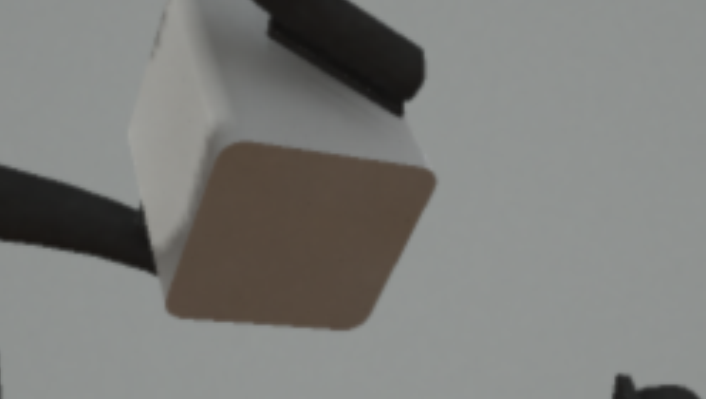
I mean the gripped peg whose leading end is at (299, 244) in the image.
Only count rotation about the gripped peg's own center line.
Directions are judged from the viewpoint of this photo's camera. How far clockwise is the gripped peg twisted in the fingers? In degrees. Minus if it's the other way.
-14
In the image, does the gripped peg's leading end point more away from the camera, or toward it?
Toward
